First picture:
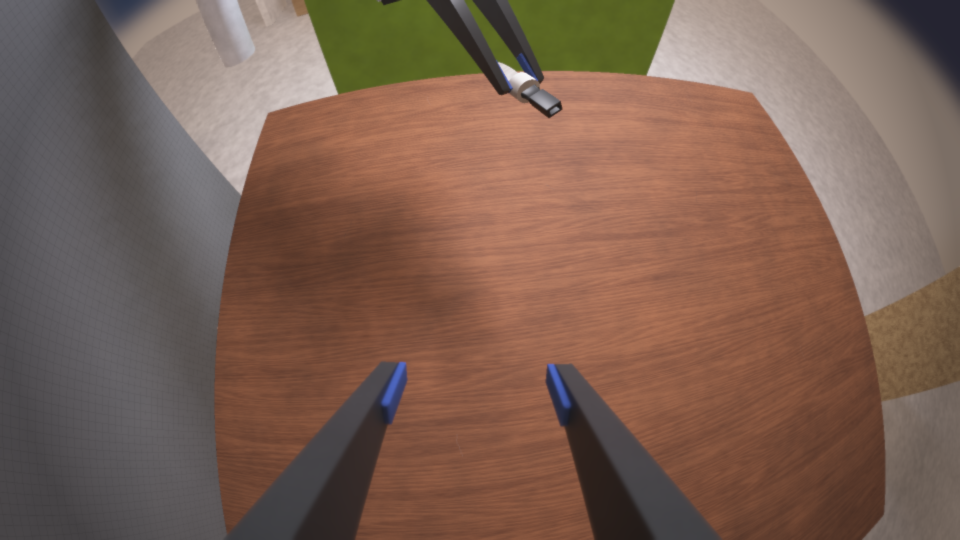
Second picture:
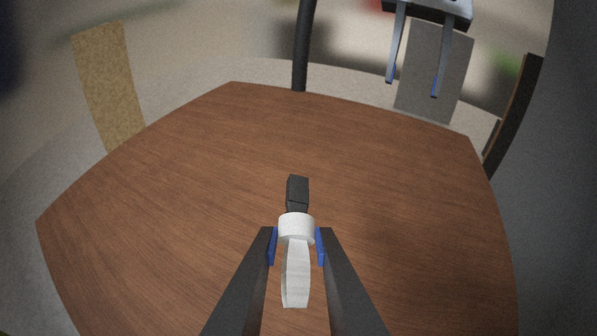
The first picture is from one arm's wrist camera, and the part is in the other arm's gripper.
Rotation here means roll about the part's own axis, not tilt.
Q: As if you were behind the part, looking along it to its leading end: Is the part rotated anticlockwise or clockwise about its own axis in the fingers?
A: Clockwise
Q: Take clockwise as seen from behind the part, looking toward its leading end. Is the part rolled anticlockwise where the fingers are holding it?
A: No
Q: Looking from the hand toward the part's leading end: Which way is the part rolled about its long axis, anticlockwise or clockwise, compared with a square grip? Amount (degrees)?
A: Clockwise, 19 degrees
